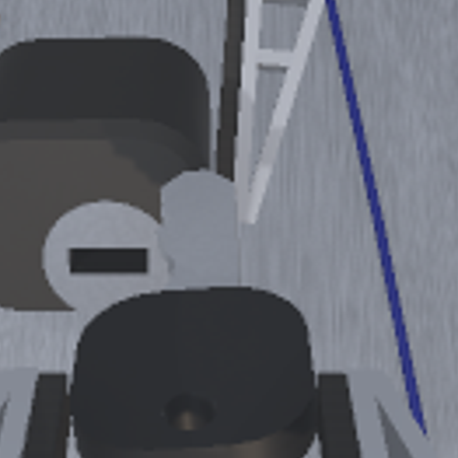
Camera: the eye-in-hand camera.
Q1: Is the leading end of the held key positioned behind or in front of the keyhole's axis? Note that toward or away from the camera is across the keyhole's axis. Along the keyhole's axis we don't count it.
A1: in front
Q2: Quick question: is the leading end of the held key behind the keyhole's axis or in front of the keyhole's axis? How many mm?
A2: in front, 10.1 mm
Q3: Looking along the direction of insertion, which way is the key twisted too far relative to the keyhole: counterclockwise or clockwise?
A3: counterclockwise
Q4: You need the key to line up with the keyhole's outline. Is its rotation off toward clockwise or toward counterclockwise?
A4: It's off toward counterclockwise.
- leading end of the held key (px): (197, 181)
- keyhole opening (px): (108, 260)
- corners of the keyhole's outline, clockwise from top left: (68, 247), (148, 247), (149, 273), (69, 273)
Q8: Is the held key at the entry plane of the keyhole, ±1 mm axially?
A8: yes
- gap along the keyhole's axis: 0.2 mm
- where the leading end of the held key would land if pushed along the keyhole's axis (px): (197, 180)
